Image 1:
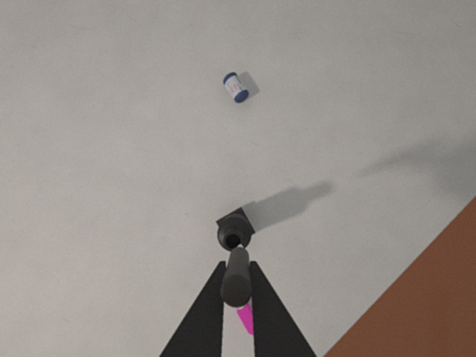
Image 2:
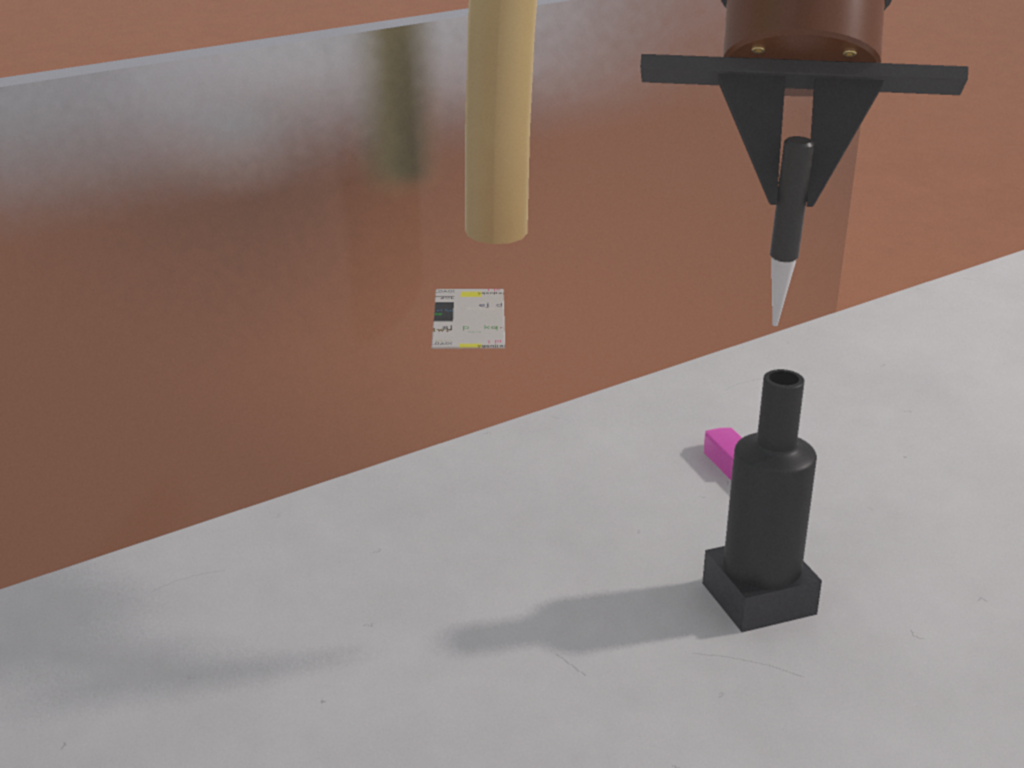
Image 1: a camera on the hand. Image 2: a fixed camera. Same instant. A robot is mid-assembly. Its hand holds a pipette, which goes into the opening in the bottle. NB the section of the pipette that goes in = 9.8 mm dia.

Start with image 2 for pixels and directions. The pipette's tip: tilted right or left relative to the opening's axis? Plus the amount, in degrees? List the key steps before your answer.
Tip at (775, 325)
50 mm back along its center line: (790, 208)
If it were straight, that would be at (787, 208)
The difference has a component of 2.6 px right
At about 2.64 px/mm, that's 2.6 / 2.64 = 1.0 mm
Its back end leans asin(1.0 / 50) = 1° that way, so its tip points left
=> 1 degree left
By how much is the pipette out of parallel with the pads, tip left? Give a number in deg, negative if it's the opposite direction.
2
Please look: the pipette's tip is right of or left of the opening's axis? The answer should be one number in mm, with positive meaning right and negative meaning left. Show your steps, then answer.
Tip at (775, 325), opening at (784, 378)
Gap along the axis ≈ 24.7 mm
Pushed straight in, it lands at (769, 378)
Its miss has a component of 14.8 px left
Scale that way ≈ 2.47 px/mm
Offset = 14.8 / 2.47 = 6.0 mm
=> -6.0
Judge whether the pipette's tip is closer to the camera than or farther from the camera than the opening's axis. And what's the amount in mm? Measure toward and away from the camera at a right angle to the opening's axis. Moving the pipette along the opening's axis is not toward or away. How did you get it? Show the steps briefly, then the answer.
Tip at (775, 325), opening at (784, 378)
Gap along the axis ≈ 24.7 mm
Pushed straight in, it lands at (769, 378)
Its miss has a component of 2.3 px closer to the camera
Scale that way ≈ 1.12 px/mm
Offset = 2.3 / 1.12 = 2.1 mm
=> 2.1 mm closer
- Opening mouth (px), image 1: (233, 241)
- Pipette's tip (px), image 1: (240, 245)
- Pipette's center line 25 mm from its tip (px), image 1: (239, 254)
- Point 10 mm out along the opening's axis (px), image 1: (232, 243)
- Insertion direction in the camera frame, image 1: [0.01, 0.10, 0.99]
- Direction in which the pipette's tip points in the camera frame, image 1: [0.03, 0.10, 0.99]
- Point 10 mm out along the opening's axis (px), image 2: (786, 356)
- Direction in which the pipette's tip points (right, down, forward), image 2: [-0.03, 0.88, 0.48]
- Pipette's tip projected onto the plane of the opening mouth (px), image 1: (240, 239)
